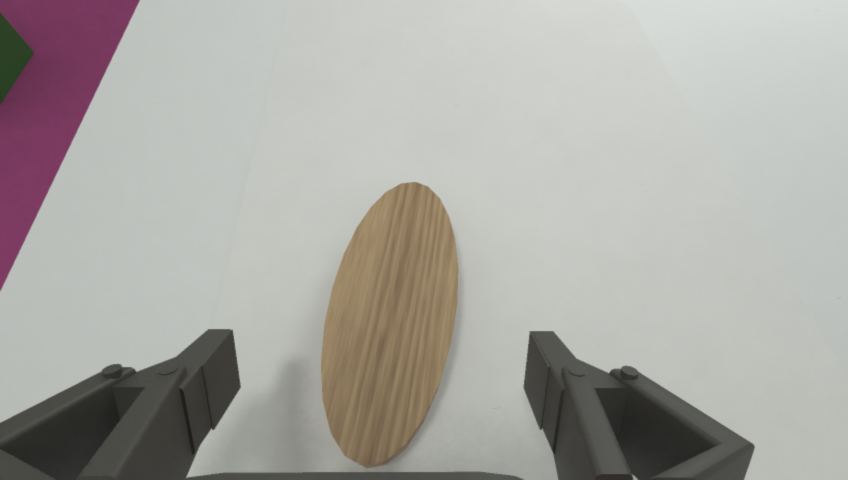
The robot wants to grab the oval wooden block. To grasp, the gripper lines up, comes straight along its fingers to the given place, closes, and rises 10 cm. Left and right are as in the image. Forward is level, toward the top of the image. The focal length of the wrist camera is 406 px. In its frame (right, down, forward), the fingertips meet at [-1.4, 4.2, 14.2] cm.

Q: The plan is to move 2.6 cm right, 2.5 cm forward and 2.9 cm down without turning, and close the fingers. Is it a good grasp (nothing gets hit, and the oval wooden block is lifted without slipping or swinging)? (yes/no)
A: no

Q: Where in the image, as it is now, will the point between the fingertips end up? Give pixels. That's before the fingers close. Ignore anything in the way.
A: [449, 321]
